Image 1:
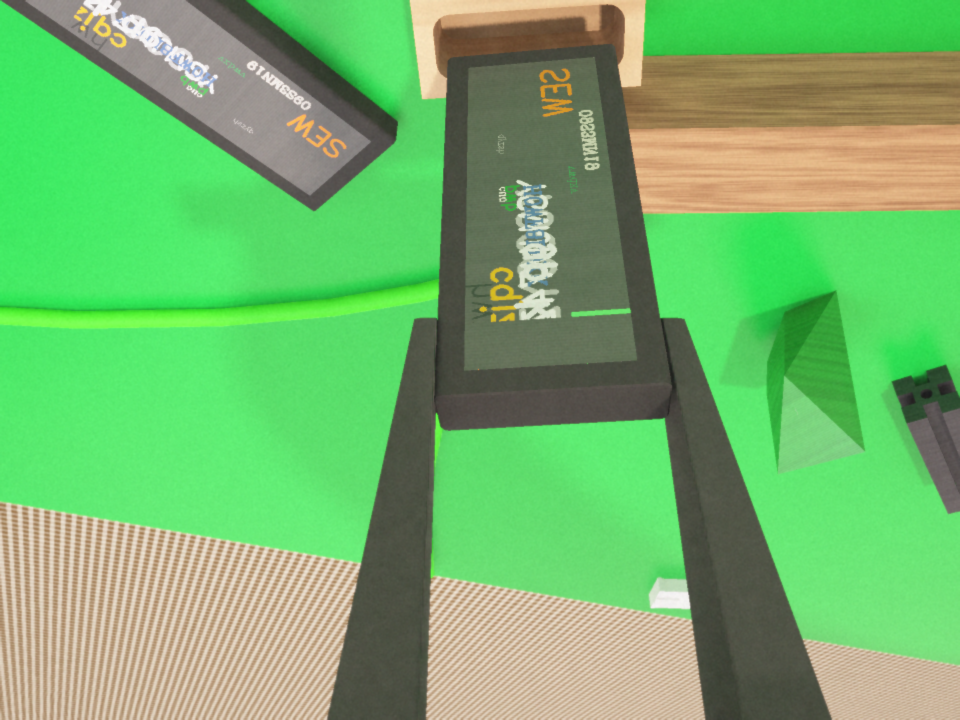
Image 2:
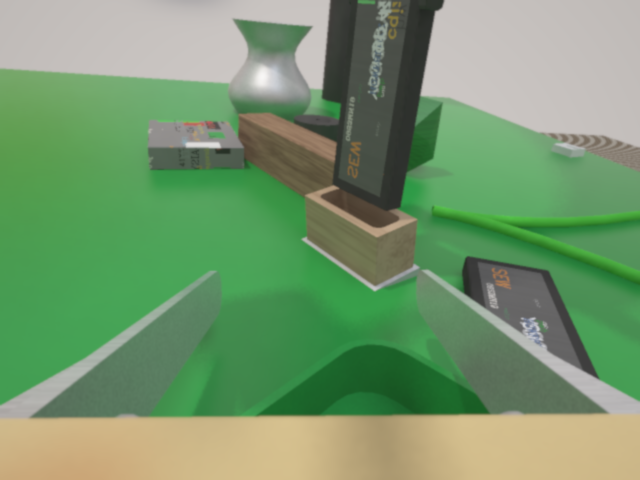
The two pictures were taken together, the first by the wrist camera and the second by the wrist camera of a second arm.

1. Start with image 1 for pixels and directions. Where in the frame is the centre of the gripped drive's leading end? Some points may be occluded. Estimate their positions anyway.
[531, 69]
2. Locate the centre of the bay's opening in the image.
[529, 43]
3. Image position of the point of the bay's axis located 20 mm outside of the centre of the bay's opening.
[531, 82]
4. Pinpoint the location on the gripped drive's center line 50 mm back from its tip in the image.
[540, 219]
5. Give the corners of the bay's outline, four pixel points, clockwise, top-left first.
[430, 15], [625, 2], [623, 69], [438, 81]
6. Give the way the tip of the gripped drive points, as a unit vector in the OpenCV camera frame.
[0.00, -0.78, 0.62]
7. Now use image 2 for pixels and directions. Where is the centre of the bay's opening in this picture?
[358, 206]
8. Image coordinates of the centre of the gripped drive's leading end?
[364, 195]
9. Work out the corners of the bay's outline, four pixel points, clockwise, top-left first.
[317, 195], [341, 187], [403, 218], [377, 230]
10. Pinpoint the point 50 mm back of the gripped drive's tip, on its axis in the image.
[380, 83]
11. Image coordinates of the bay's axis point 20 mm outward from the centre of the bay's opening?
[358, 166]
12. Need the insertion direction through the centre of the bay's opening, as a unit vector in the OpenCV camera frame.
[0.03, 0.85, 0.52]
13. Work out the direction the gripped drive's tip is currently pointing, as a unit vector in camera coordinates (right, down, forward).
[-0.09, 0.90, 0.43]
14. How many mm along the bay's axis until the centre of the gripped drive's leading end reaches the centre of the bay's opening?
4.2 mm
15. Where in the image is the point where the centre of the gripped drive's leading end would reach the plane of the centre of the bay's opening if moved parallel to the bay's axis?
[364, 203]
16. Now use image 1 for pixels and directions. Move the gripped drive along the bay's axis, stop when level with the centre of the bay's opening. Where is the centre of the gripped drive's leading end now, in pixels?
[531, 61]
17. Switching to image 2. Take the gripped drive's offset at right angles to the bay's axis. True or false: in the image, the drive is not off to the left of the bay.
True
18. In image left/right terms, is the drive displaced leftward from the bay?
No
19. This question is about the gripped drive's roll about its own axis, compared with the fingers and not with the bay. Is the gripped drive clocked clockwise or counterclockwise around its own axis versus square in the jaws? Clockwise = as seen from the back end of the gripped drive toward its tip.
counterclockwise
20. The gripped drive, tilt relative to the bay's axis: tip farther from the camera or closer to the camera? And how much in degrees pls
closer, 6°
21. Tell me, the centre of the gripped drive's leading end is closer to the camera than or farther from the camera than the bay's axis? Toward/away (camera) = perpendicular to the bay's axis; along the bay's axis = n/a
farther
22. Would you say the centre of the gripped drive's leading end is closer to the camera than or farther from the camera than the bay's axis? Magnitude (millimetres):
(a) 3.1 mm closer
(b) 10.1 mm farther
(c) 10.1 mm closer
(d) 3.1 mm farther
d
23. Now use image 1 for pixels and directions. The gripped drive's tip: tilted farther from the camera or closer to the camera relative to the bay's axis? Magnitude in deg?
closer, 9°
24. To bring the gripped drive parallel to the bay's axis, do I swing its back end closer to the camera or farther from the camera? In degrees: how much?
closer, 9°
